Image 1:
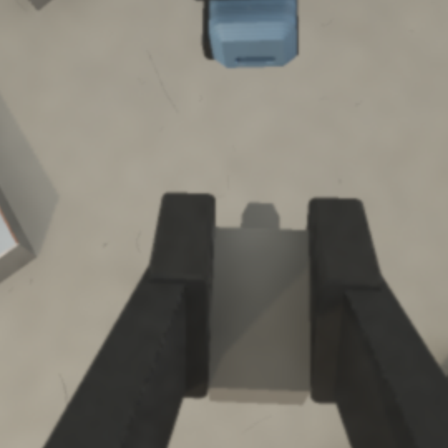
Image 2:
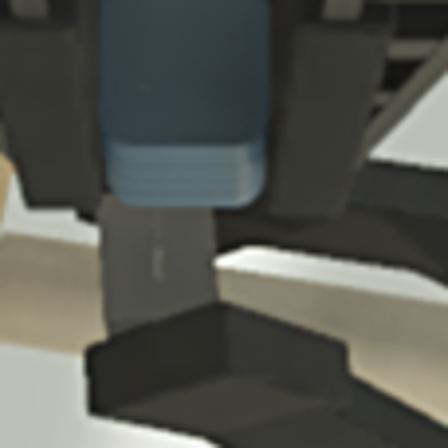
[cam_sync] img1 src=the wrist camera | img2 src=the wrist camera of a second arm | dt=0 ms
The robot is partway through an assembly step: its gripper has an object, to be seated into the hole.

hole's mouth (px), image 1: (255, 60)
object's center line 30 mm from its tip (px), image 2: (162, 315)
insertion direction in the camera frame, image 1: [0.02, -0.89, 0.45]
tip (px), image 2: (155, 231)
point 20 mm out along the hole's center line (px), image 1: (255, 154)
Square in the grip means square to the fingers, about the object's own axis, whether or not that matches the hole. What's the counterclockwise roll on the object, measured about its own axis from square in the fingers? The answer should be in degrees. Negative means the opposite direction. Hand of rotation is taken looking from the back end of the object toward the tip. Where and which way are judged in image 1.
0
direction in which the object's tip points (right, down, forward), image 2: [-0.01, -0.29, -0.96]
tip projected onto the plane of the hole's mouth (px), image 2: (147, 124)
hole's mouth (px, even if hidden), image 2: (164, 131)
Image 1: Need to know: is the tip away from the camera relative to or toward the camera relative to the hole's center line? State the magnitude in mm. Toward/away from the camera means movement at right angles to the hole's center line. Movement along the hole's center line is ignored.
away, 1.6 mm
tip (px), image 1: (260, 203)
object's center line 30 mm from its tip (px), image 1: (258, 375)
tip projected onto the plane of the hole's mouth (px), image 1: (260, 64)
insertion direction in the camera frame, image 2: [-0.01, -0.27, -0.96]
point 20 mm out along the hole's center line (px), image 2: (168, 208)
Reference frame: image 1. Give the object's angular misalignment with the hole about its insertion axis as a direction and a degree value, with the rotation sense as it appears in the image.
clockwise 5 deg
